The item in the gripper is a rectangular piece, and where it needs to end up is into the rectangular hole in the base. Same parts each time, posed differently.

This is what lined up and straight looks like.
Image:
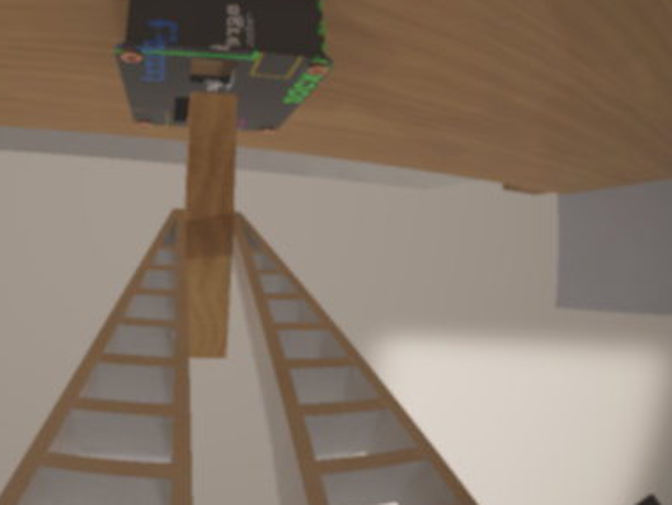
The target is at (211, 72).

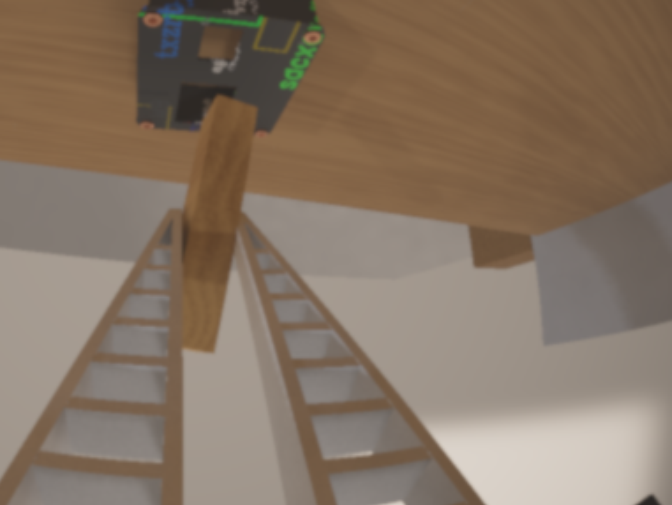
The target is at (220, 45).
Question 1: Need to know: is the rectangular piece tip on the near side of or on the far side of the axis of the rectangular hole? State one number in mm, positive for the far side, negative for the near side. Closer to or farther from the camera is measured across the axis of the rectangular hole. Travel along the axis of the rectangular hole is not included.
2.4

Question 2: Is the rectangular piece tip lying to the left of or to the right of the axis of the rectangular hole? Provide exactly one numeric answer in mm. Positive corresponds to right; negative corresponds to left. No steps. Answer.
2.2

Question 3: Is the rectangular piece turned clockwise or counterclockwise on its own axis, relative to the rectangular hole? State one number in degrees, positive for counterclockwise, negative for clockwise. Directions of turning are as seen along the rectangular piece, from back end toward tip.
-7

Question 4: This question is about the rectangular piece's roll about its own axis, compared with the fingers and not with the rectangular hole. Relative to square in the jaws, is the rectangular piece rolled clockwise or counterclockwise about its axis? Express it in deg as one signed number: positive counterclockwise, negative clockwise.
-11

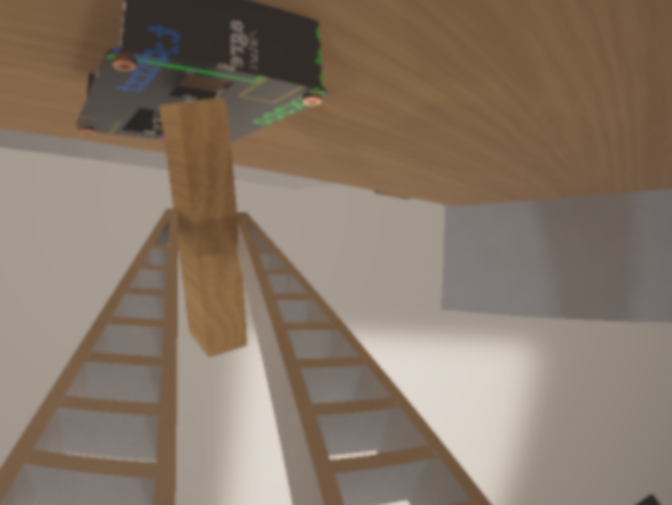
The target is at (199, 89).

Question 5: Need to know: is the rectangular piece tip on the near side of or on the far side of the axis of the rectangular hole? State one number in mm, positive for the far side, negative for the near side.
-1.8

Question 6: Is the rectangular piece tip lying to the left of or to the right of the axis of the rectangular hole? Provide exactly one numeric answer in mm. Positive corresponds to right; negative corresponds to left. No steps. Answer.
-2.5

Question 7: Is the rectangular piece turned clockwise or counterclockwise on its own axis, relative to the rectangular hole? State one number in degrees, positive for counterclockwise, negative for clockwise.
2

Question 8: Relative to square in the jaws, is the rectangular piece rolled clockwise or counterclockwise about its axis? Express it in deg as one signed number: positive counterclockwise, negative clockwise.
-17

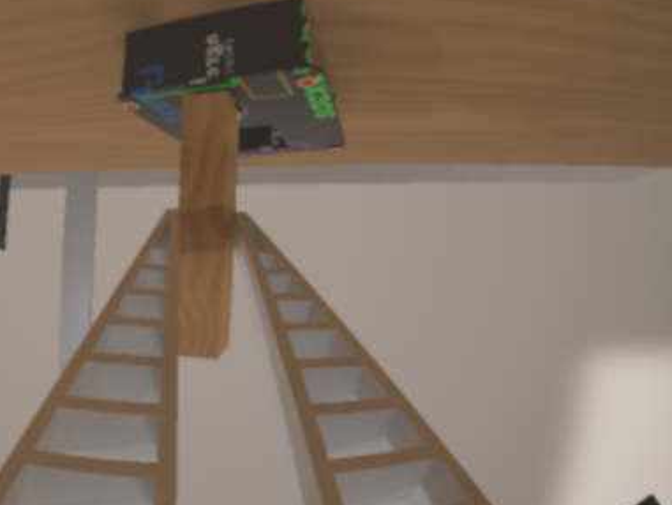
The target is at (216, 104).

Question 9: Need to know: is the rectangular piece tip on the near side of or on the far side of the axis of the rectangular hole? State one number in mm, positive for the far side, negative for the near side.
-3.6

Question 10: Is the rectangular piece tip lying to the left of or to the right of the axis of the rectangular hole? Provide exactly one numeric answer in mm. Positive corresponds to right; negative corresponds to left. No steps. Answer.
-1.5

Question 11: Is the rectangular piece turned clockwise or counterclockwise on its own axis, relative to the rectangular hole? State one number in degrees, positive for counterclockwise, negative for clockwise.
-9

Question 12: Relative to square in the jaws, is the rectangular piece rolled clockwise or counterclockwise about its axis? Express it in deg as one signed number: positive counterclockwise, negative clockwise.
18

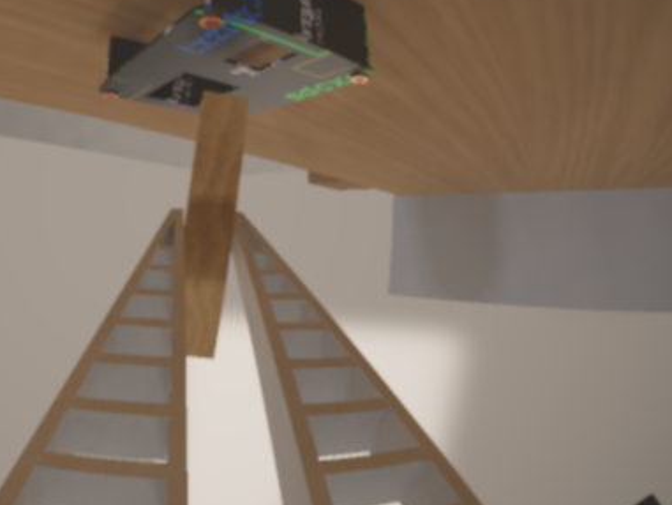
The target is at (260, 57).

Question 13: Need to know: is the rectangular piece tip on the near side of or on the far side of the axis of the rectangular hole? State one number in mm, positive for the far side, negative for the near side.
12.2

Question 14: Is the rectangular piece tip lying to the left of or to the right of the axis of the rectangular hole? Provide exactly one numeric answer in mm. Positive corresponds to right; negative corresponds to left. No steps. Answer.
-11.8

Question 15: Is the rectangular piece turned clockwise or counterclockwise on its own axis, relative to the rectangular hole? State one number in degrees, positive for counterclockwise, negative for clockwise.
27

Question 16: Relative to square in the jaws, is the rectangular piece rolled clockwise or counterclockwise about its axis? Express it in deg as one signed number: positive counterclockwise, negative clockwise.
0

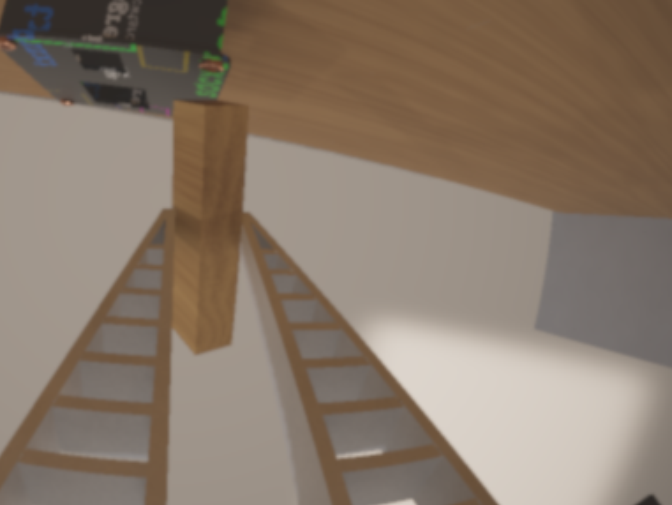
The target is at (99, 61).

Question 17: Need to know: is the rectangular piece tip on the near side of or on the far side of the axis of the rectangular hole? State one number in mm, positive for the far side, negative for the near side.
-3.3

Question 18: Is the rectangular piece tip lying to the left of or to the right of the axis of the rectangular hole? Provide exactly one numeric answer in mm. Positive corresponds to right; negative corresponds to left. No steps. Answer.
34.7

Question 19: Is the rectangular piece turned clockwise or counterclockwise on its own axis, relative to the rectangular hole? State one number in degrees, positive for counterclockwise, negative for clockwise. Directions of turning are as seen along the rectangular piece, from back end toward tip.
-26

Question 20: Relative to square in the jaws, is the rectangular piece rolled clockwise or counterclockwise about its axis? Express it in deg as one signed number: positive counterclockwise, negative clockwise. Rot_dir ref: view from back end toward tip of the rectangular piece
-25

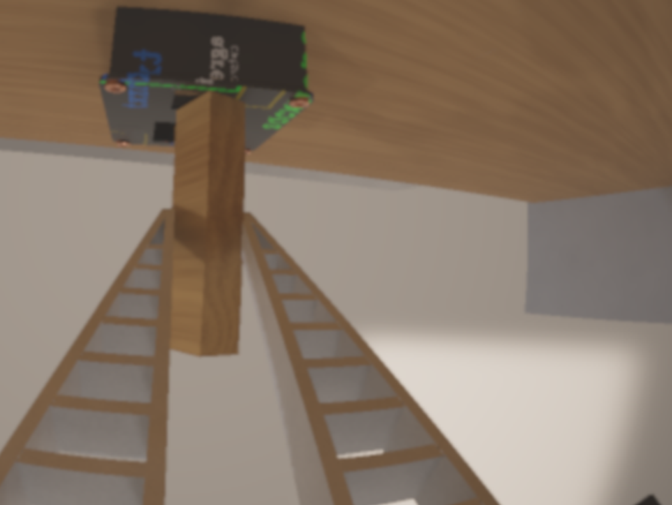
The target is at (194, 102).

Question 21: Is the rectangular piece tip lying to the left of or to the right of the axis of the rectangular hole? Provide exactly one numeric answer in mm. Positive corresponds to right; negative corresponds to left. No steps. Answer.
5.5

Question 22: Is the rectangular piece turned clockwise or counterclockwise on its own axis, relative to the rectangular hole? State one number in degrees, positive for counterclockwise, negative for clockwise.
-26

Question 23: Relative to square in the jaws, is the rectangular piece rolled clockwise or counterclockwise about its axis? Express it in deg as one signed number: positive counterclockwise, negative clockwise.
-30
